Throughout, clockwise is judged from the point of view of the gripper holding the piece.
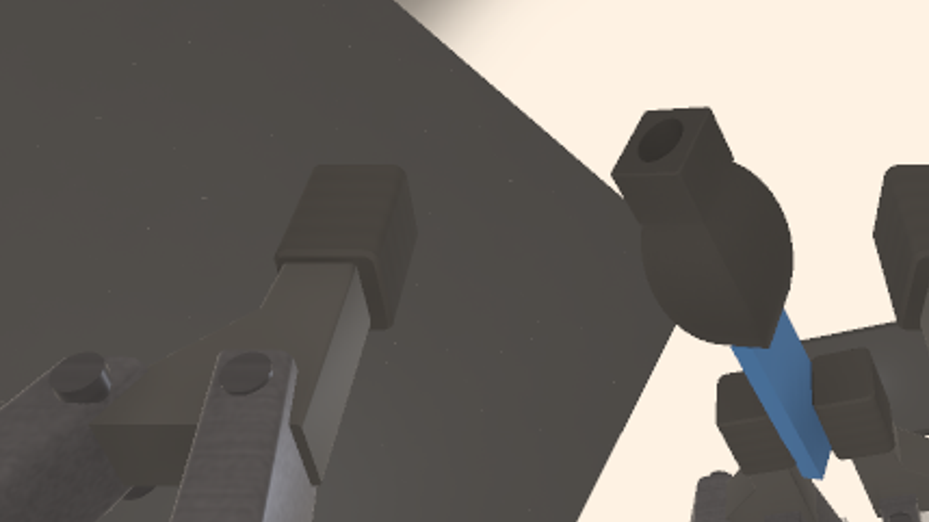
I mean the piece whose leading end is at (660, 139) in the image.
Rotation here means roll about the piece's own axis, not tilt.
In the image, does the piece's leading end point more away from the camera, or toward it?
Toward

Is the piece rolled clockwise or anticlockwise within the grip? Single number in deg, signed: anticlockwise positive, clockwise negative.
19.0
